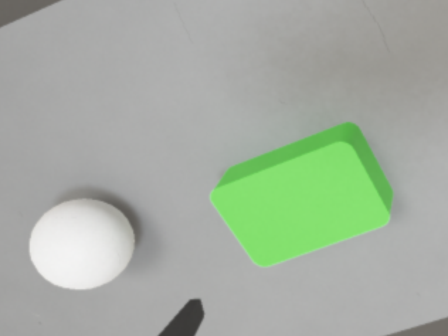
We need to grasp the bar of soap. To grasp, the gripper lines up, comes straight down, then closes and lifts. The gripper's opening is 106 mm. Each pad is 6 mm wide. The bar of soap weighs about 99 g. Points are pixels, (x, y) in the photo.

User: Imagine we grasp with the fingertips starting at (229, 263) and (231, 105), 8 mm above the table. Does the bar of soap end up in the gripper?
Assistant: No
